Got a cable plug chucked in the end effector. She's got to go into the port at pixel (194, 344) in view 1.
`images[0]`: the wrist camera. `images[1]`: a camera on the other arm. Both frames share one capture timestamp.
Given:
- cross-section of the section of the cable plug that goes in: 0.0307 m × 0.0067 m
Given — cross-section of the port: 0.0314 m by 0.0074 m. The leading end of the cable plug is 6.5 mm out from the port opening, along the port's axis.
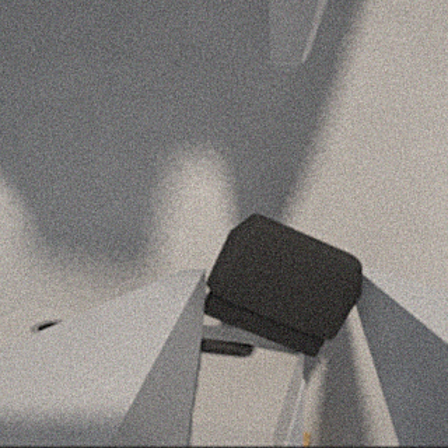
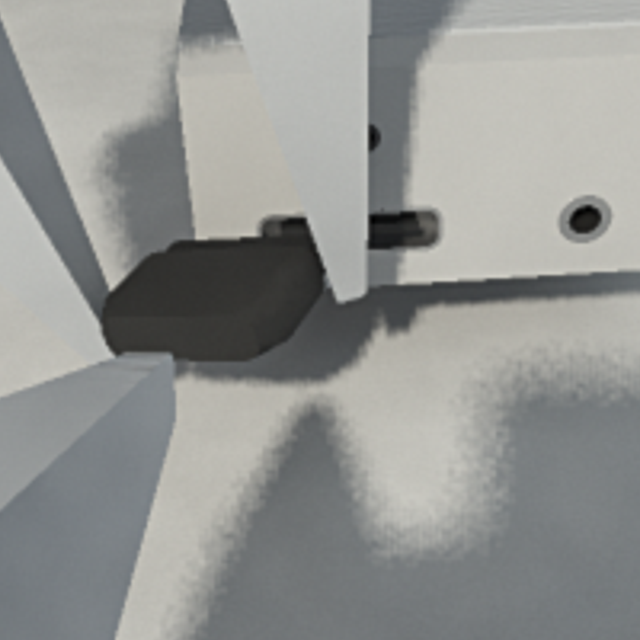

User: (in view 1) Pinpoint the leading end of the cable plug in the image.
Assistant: (259, 329)
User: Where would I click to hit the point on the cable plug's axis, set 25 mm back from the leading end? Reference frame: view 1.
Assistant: (305, 244)
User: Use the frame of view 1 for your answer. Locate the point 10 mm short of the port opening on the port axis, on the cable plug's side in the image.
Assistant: (192, 308)
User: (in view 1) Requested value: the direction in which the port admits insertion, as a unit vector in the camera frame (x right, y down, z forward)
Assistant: [0.00, 0.95, 0.31]
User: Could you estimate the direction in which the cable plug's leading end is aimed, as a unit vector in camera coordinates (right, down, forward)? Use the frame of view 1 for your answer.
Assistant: [-0.41, 0.83, 0.37]
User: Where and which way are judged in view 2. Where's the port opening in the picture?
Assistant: (350, 233)
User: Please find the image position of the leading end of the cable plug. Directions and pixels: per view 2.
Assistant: (250, 253)
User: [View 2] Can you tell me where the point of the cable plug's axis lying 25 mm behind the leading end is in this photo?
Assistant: (180, 335)
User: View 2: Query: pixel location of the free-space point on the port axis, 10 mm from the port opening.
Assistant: (354, 262)
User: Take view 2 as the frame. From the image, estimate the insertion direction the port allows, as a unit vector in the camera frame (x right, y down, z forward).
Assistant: [-0.09, -0.57, 0.82]
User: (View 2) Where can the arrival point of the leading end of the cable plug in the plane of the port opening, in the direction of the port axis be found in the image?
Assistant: (250, 234)
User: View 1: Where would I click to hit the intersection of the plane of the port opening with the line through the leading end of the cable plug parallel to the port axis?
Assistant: (259, 353)
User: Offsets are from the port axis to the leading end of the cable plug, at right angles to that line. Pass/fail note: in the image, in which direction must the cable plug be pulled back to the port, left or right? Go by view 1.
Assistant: Left
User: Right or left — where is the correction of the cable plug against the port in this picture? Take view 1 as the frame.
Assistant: Left
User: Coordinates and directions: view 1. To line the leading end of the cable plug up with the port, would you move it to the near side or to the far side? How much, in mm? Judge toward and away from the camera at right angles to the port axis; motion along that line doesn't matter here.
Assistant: Far side, 6 mm
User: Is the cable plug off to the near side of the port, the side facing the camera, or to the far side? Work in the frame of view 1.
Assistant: near
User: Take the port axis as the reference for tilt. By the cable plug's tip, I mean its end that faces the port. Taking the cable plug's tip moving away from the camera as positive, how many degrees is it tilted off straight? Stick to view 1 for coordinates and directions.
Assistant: 8°
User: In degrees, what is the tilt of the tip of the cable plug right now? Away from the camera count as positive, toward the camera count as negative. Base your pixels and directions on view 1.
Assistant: +8°
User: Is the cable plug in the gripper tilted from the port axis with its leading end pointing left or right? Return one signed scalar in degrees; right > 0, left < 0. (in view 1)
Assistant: -24
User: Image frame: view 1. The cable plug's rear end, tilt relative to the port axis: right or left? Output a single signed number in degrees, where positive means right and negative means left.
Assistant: 24
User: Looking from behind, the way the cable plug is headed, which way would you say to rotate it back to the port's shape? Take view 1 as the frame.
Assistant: Clockwise.
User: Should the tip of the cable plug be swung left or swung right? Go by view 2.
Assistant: It should be swung left.
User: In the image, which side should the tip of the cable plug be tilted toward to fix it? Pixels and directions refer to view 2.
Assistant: Left
